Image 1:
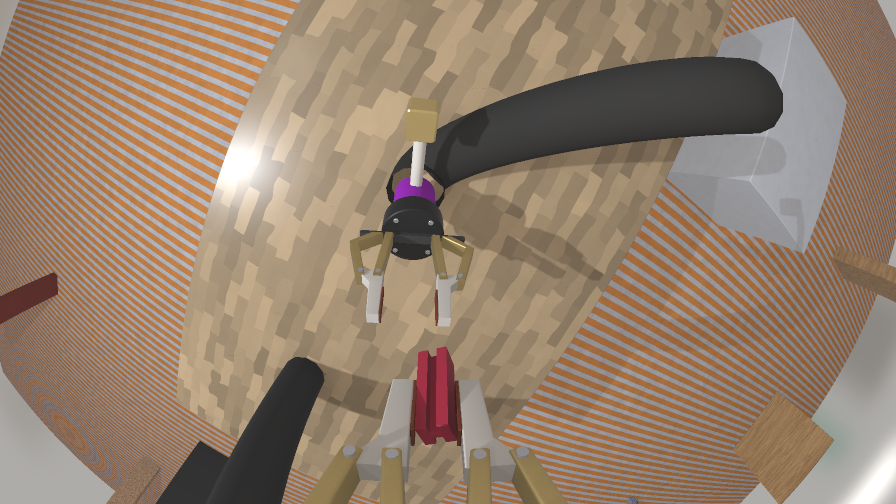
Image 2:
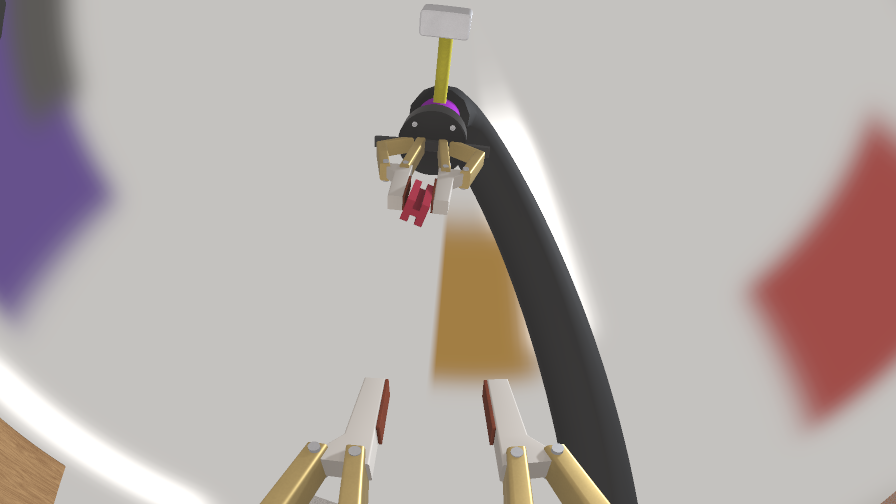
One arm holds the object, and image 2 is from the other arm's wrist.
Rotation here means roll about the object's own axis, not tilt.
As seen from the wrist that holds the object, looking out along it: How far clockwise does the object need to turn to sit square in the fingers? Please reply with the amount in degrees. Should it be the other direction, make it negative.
17
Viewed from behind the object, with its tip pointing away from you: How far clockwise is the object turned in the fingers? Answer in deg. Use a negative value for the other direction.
-17
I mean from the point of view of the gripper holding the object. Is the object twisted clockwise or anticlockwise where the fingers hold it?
anticlockwise
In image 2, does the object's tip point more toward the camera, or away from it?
toward
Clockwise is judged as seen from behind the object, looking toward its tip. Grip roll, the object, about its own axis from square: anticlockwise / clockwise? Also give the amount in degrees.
anticlockwise, 17 deg
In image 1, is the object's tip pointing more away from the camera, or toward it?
away
